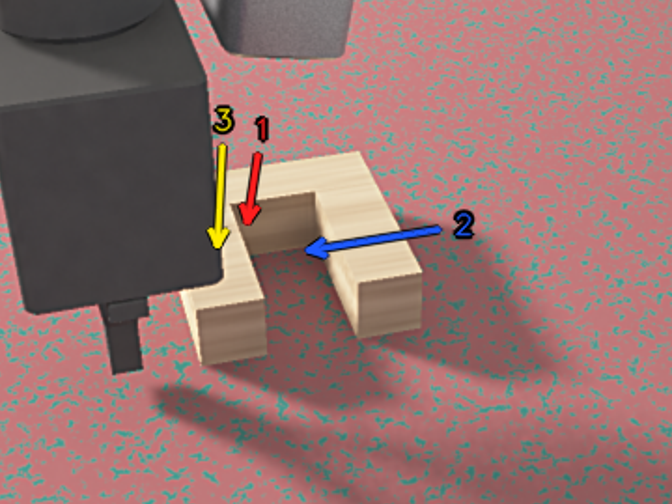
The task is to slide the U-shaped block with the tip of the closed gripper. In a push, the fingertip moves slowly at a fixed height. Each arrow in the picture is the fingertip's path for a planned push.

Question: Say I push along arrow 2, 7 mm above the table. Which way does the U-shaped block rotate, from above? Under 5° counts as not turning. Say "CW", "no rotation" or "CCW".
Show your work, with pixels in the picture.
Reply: The push goes from [438, 229] to [309, 250].
In the picture, it goes mostly left.
The center of mass is at [282, 244]. Projected to the push's height, it's at [282, 254].
The push's line passes through the center of mass.
Pushing left, through the center of mass, slides it with almost no turn.
Answer: no rotation
